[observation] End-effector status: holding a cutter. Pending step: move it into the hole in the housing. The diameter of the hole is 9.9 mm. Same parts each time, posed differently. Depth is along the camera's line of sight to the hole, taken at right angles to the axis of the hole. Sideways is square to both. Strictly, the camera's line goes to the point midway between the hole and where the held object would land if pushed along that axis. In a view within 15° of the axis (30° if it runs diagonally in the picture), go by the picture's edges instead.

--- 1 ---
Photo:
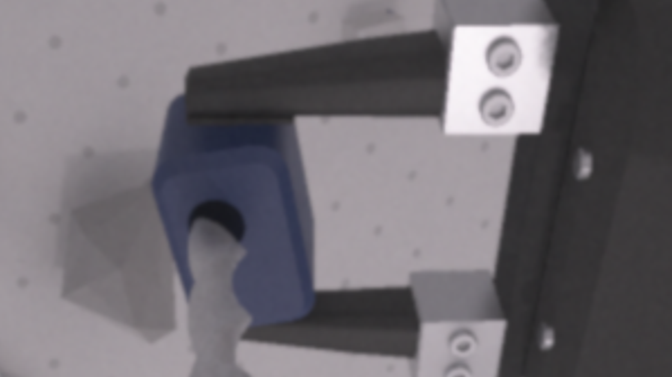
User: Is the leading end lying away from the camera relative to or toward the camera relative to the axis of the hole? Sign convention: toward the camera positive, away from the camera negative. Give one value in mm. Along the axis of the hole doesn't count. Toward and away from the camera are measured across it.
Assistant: -2

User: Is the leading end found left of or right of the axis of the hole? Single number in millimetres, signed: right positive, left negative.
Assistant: 0

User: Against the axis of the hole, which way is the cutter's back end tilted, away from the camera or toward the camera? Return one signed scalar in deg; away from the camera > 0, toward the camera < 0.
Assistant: -9
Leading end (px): [216, 238]
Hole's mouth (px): [216, 226]
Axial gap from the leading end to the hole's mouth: 1 mm

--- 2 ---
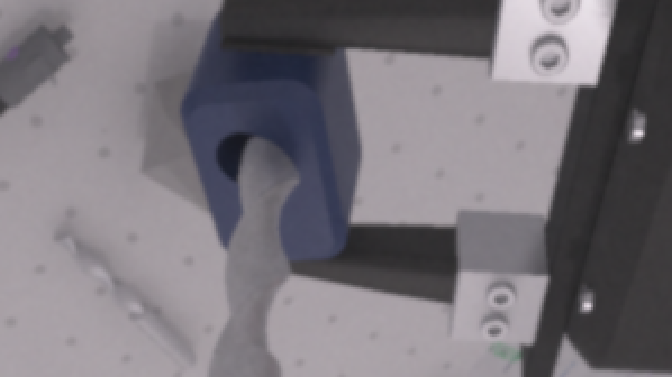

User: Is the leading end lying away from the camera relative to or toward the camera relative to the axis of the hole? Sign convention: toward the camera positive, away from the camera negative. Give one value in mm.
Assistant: +3

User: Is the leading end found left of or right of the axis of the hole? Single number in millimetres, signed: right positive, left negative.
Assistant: +4

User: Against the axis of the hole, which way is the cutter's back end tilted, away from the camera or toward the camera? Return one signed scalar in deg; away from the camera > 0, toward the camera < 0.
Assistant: -5
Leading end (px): [272, 158]
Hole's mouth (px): [245, 159]
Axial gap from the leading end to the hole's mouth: 1 mm

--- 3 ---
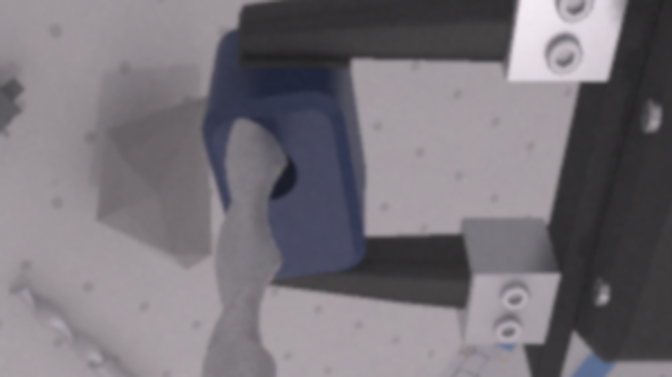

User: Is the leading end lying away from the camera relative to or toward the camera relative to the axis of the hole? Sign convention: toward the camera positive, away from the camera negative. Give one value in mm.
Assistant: +6

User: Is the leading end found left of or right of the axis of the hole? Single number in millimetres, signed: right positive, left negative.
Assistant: -2

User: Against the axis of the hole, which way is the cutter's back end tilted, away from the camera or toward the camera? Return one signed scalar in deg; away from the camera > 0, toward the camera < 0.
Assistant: +2
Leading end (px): [258, 139]
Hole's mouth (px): [267, 173]
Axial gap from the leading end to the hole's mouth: 1 mm

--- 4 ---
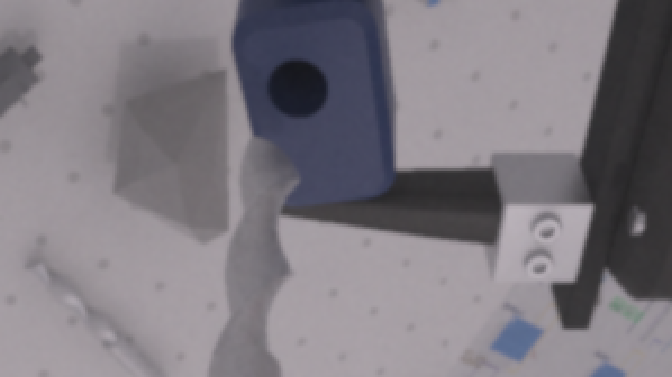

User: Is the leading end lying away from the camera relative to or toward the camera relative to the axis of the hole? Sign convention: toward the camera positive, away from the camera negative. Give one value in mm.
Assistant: -8

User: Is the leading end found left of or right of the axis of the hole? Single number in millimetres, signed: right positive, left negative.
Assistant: -3

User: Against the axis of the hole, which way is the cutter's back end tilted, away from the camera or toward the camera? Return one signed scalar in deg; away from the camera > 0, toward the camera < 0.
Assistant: 0
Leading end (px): [272, 158]
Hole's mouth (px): [298, 89]
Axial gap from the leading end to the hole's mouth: 8 mm

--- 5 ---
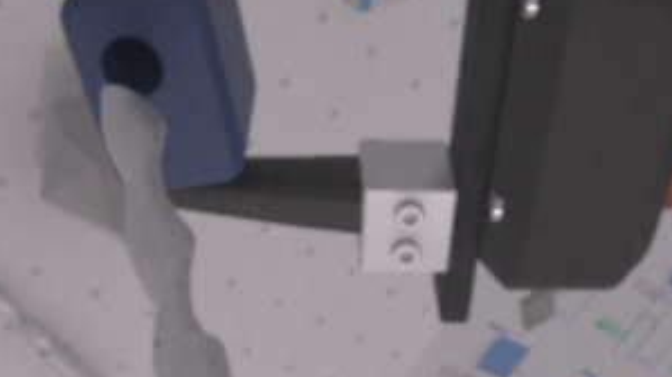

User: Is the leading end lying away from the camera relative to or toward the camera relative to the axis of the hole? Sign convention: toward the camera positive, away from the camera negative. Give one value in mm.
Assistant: -1

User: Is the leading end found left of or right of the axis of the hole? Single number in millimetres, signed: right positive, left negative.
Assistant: +1

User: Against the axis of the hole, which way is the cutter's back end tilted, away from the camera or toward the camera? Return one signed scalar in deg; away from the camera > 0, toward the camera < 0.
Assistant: +2
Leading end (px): [129, 104]
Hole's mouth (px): [132, 67]
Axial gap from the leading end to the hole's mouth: 9 mm

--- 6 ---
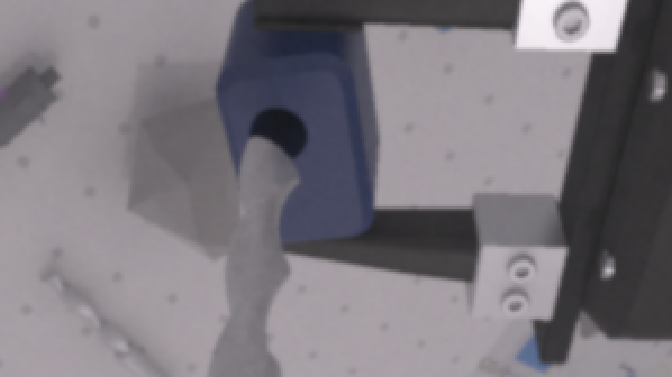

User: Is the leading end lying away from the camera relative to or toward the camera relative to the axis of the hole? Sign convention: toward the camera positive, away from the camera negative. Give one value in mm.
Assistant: +1

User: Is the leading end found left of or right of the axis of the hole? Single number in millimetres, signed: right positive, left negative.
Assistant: 0
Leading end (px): [272, 158]
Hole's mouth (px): [278, 135]
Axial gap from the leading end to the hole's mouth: 10 mm
